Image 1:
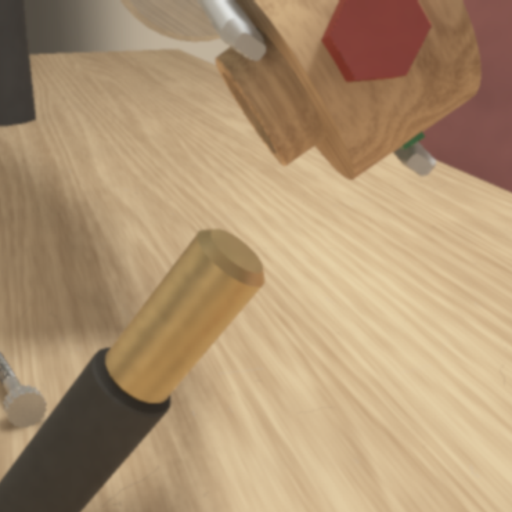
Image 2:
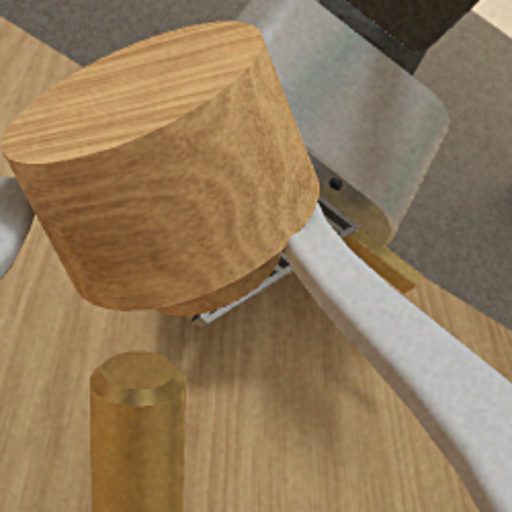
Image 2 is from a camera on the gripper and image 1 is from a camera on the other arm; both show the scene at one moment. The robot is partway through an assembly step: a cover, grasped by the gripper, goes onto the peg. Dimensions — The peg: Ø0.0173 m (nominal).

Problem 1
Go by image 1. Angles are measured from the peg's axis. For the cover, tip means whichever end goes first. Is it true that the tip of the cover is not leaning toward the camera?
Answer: No
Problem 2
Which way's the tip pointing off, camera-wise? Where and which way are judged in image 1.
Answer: Toward the camera.
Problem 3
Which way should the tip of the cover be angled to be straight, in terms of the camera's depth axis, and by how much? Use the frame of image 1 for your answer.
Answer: Away from the camera, 17.2°
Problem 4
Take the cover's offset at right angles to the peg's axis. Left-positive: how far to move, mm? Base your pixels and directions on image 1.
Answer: -14.2 mm
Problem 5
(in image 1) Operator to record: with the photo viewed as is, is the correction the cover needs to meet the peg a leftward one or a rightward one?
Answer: Rightward
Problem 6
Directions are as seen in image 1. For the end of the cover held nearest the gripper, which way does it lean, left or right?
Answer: right
